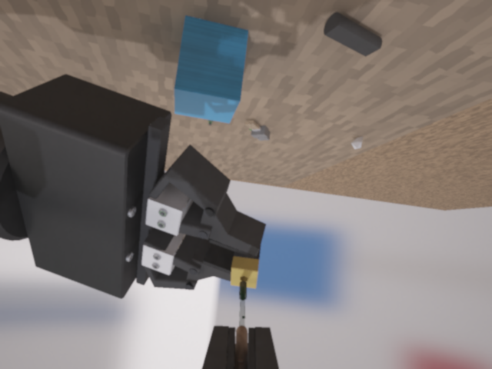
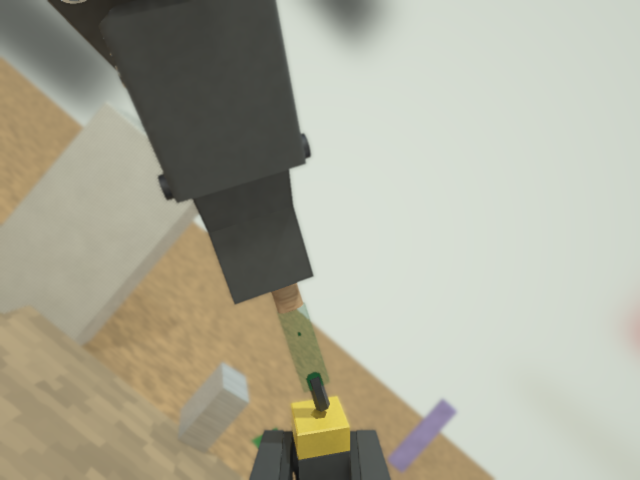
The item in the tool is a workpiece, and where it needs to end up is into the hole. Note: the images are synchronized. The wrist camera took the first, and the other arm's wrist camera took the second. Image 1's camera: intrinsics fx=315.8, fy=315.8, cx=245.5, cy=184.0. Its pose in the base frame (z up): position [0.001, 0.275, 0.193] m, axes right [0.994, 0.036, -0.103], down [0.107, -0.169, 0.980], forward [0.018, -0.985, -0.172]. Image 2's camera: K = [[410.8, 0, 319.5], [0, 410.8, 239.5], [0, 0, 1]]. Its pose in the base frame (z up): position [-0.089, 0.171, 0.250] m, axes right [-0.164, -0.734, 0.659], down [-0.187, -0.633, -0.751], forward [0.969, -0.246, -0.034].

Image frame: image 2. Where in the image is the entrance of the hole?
[318, 413]
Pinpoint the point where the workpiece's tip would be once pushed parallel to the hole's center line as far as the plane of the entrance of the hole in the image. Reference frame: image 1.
[243, 280]
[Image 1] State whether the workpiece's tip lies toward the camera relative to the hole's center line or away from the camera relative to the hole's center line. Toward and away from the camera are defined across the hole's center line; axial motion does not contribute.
away
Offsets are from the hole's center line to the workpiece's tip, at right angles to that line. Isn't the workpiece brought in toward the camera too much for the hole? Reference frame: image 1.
No
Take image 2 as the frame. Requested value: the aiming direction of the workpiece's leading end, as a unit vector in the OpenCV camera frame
[0.28, 0.94, 0.22]
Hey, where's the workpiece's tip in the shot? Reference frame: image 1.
[243, 283]
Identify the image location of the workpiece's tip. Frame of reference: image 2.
[323, 407]
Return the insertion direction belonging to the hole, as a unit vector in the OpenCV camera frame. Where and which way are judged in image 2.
[0.02, 0.97, 0.26]
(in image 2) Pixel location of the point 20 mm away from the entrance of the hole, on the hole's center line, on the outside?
[316, 345]
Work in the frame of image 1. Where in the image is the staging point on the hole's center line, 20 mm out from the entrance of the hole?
[238, 316]
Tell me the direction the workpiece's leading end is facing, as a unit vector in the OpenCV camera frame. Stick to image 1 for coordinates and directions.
[0.01, -0.37, 0.93]
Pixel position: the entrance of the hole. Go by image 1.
[243, 278]
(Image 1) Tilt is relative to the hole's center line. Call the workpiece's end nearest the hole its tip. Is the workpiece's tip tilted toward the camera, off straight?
No.
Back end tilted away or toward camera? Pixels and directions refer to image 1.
toward
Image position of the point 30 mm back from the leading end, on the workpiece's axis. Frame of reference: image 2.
[289, 304]
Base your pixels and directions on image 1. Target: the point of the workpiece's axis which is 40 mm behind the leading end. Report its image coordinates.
[241, 355]
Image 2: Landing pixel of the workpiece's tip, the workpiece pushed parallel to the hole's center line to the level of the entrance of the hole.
[323, 412]
